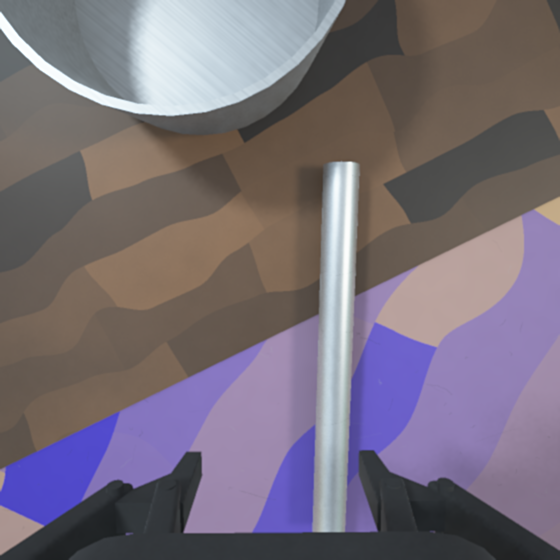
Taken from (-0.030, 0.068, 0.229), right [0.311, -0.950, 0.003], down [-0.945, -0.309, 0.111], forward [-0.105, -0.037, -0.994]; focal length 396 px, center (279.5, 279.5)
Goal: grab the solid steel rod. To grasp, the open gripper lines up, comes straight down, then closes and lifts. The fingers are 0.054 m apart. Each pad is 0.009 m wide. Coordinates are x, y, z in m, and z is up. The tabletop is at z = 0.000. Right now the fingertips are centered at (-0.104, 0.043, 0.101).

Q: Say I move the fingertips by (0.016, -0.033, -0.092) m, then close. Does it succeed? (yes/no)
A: yes
